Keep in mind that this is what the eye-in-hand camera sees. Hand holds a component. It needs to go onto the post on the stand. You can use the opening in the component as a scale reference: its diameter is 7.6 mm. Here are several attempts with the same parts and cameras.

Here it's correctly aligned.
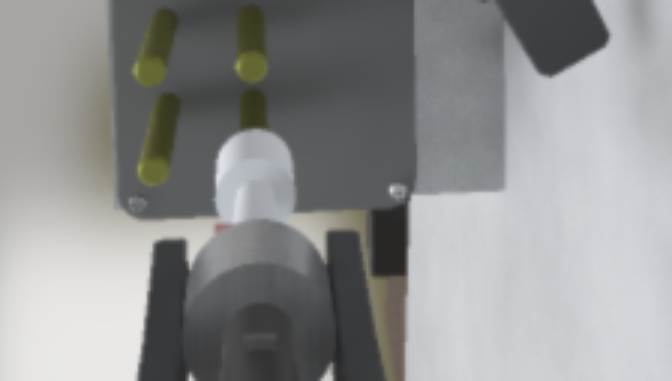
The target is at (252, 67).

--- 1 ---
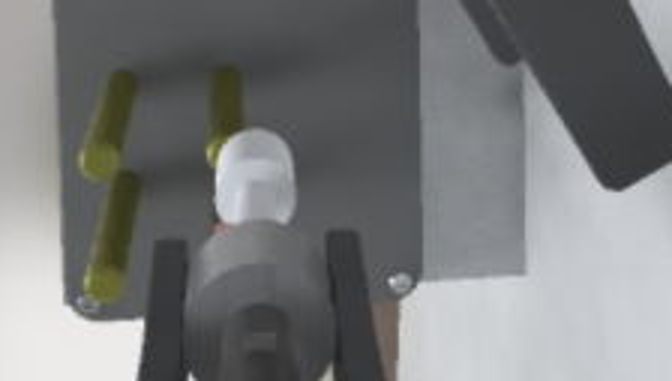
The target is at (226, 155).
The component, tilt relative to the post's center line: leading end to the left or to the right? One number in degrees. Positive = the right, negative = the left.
+1.2
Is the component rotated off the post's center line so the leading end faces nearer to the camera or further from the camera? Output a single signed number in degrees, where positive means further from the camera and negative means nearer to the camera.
0.0
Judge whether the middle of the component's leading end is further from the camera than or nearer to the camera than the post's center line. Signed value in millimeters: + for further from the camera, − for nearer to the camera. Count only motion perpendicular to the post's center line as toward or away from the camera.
-2

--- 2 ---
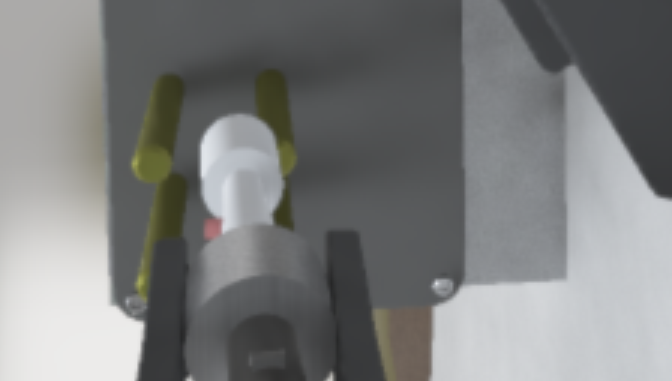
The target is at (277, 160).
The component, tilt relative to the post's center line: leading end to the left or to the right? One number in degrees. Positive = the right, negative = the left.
-3.0
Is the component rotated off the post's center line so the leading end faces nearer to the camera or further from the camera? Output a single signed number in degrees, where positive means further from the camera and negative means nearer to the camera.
-4.4
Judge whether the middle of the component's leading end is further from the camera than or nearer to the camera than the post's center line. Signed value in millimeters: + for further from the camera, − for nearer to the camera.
-7

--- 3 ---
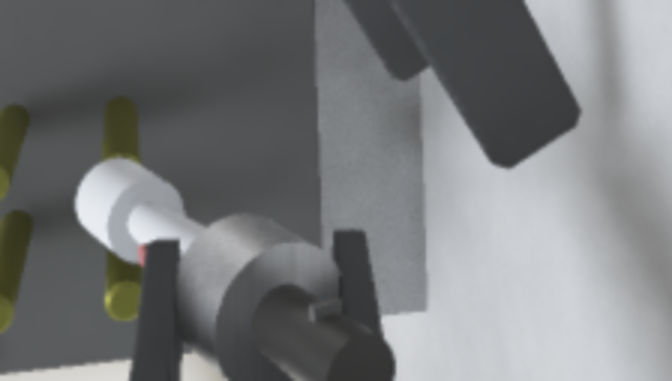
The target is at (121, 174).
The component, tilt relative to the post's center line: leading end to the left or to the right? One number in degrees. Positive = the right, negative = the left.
-21.2
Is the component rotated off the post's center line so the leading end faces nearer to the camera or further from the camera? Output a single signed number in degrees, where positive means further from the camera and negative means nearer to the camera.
-0.3
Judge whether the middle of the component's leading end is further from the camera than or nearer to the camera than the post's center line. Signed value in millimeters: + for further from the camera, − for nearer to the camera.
0

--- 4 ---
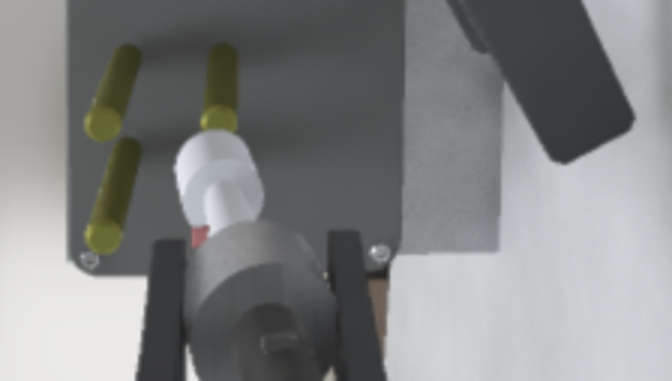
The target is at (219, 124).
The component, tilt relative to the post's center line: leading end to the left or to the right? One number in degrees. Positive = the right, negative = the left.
-7.8
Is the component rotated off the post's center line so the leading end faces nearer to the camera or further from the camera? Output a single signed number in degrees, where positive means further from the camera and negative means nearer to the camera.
+0.6
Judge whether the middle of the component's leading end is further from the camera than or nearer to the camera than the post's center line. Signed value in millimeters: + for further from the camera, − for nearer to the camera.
-3

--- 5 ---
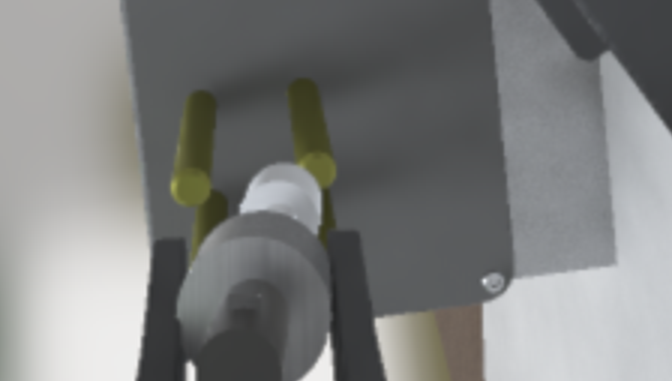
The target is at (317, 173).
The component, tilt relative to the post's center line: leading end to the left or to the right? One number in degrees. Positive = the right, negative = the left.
+4.6
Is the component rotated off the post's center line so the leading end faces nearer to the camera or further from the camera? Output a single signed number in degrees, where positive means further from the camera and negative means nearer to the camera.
+9.5
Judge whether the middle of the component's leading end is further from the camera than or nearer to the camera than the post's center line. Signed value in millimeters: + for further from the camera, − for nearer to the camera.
0

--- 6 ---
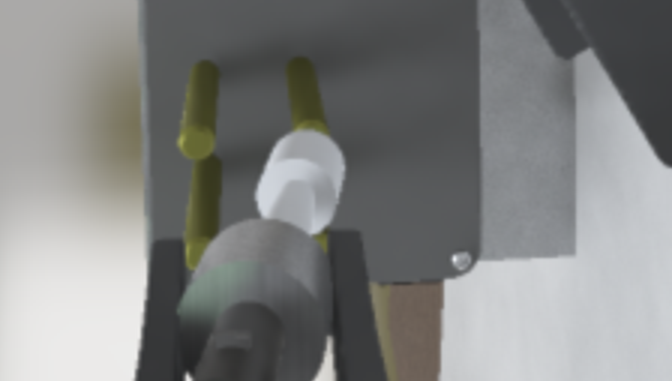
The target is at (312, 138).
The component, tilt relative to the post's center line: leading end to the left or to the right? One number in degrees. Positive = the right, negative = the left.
+10.1
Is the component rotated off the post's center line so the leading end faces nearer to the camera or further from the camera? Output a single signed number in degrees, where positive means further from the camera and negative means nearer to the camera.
+1.9
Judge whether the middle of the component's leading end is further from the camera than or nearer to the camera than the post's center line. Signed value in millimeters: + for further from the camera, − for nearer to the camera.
-6

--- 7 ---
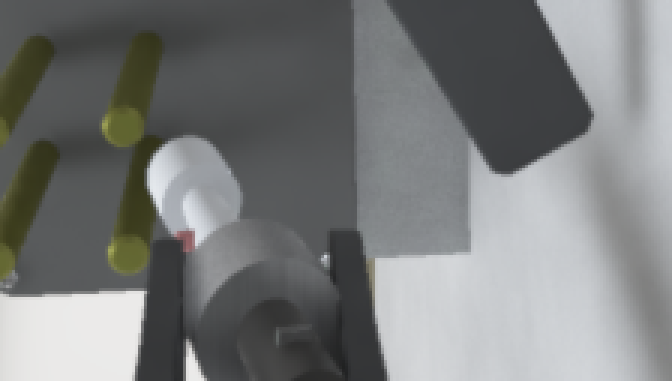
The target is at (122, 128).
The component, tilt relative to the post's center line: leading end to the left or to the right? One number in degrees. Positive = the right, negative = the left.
-12.6
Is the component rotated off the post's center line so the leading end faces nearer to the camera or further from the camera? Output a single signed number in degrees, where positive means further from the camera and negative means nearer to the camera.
+5.2
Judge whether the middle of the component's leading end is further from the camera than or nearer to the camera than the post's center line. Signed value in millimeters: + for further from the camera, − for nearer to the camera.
+5
